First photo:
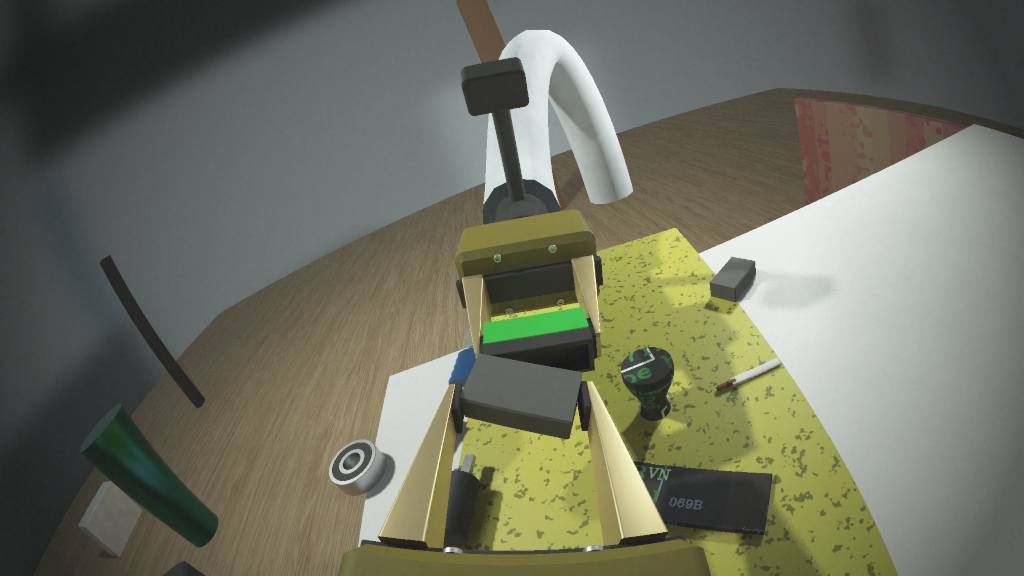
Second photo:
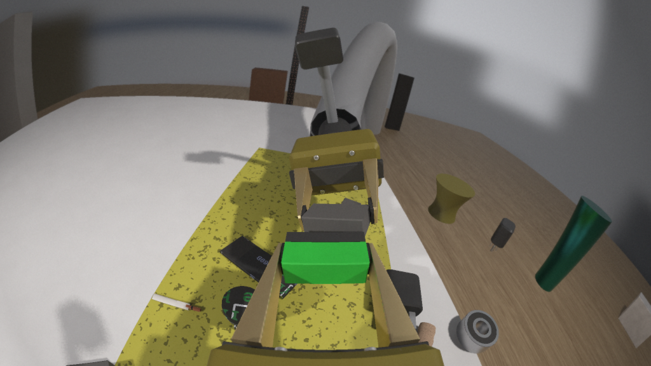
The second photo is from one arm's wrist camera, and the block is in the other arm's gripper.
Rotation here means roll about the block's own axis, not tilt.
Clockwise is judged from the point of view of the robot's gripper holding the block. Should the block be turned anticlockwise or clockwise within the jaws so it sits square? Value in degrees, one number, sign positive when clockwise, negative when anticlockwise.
+2
